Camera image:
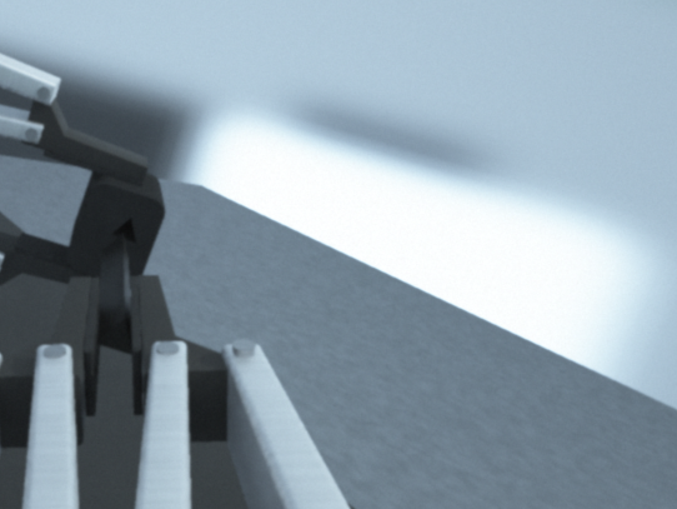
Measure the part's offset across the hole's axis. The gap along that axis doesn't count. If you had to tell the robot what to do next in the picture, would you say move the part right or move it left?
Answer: I'd say move it right.

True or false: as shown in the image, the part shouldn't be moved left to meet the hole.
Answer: True

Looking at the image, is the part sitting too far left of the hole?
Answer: Yes

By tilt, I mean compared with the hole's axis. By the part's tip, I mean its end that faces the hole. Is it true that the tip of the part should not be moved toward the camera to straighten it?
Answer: No

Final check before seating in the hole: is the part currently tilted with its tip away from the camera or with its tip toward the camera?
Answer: It is tilted with its tip 3° away from the camera.

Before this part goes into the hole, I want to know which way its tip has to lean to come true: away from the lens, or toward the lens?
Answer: Toward the lens

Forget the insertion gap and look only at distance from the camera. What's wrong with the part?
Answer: Too far from the camera.
